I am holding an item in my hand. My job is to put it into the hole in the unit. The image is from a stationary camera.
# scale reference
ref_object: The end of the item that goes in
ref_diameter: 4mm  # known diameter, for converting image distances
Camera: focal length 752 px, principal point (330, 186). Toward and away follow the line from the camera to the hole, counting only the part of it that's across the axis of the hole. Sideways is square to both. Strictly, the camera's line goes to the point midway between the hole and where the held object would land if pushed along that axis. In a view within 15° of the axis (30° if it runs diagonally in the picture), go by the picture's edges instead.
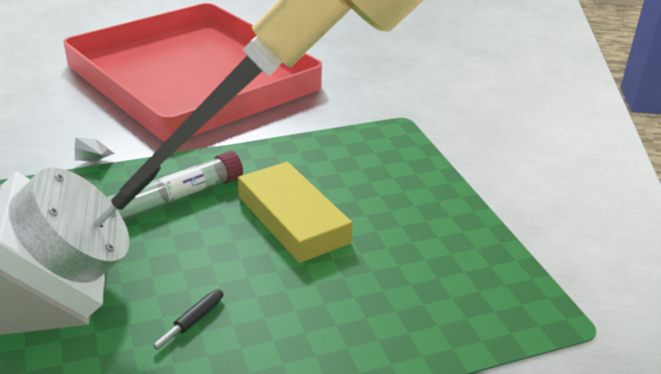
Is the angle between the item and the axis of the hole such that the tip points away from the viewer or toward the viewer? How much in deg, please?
3° away
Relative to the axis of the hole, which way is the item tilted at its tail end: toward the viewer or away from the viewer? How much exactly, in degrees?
3° toward
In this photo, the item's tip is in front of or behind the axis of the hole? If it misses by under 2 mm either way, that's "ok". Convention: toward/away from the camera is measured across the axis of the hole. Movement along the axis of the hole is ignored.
In front
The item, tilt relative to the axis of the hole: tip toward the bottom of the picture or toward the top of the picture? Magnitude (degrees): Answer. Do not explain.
2° down
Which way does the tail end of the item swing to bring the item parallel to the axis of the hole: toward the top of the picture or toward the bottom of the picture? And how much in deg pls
2° down
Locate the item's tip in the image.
(96, 224)
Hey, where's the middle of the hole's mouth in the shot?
(100, 224)
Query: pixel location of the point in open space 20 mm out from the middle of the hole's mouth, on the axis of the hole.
(124, 202)
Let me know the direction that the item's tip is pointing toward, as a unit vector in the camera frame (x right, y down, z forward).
[-0.72, 0.62, 0.31]
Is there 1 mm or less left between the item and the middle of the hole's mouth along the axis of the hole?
Yes
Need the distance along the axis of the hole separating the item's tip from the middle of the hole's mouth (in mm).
0.2
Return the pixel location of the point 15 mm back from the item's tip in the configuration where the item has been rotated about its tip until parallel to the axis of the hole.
(115, 207)
